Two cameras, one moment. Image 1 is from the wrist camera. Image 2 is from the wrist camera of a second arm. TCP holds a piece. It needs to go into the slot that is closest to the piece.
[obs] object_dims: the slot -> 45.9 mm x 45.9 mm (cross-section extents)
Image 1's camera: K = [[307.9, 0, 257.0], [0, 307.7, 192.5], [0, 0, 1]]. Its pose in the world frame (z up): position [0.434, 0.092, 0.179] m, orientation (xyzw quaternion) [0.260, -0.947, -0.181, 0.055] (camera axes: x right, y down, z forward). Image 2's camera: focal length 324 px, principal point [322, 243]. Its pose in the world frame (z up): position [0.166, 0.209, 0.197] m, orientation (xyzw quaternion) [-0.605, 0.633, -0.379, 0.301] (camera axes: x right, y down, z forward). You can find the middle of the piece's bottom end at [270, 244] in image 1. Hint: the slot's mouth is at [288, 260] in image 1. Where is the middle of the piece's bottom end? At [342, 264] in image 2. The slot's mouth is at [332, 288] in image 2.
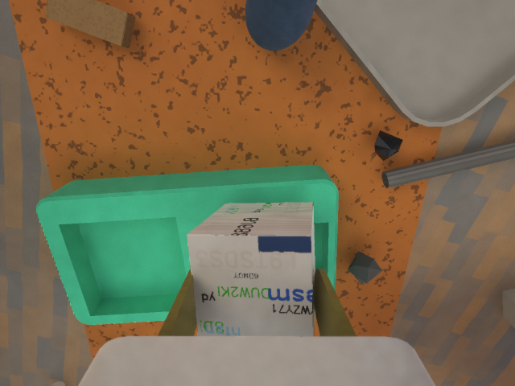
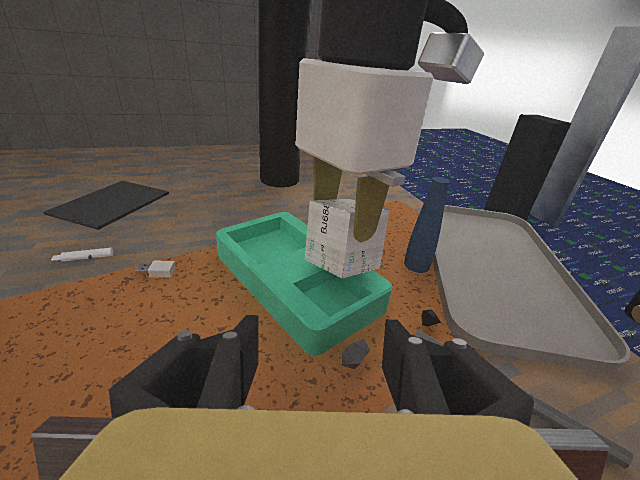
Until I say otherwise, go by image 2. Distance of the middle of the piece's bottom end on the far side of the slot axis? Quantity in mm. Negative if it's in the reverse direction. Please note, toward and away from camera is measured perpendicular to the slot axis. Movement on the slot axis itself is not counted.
+19.7

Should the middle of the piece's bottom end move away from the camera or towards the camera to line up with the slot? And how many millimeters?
19.7 mm towards

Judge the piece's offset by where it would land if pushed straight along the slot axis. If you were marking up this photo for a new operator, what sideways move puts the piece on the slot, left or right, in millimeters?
Left, 5.3 mm

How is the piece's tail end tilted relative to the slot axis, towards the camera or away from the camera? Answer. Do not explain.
away

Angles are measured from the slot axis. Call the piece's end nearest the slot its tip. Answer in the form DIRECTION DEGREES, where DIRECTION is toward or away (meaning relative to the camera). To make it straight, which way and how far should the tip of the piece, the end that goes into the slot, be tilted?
away 15

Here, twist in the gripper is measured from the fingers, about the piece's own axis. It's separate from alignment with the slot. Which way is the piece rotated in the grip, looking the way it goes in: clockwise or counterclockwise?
counterclockwise

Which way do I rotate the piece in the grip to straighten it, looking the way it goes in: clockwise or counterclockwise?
clockwise
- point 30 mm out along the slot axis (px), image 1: [294, 295]
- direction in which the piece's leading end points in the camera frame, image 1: [0.19, -0.20, 0.96]
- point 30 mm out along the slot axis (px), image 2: [336, 257]
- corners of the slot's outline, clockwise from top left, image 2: [292, 283], [334, 264], [372, 293], [329, 317]
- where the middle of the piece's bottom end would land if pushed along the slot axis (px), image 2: [340, 274]
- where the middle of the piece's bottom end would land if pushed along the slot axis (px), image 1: [269, 234]

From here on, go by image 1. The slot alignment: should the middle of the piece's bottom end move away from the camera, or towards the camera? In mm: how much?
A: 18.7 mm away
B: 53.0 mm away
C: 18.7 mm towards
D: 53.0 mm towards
A
